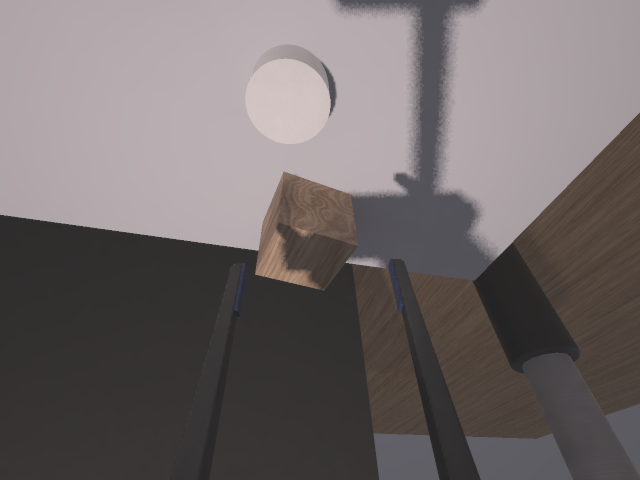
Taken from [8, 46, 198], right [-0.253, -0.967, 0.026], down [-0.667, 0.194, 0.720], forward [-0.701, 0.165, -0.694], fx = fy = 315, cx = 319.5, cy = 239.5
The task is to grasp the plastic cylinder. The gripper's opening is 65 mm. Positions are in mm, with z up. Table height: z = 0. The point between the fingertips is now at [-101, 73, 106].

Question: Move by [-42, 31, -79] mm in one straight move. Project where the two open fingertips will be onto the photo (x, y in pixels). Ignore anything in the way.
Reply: [246, 226] and [334, 223]

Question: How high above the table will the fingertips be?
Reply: 27 mm

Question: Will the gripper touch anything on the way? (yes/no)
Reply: yes
